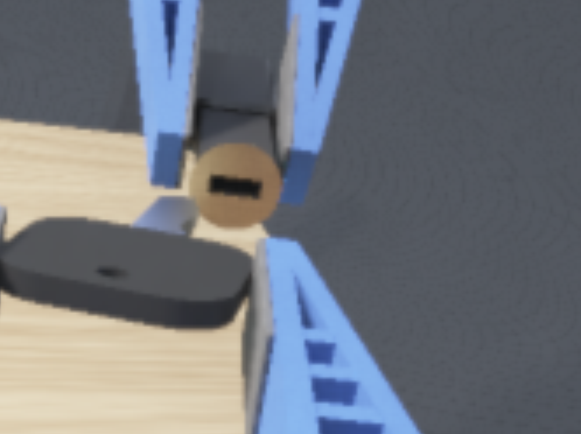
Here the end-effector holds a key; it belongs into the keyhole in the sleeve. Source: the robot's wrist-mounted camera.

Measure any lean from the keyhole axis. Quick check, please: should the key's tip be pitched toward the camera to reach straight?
Yes

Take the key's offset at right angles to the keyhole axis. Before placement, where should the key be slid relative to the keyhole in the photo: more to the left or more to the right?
It should be slid more to the right.

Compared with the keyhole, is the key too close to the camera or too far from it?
Too far

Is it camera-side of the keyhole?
No.

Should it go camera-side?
Yes.

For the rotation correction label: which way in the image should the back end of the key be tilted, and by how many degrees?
Right, 10°

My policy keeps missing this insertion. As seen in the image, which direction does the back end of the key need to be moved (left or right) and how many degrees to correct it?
Right, 10 degrees
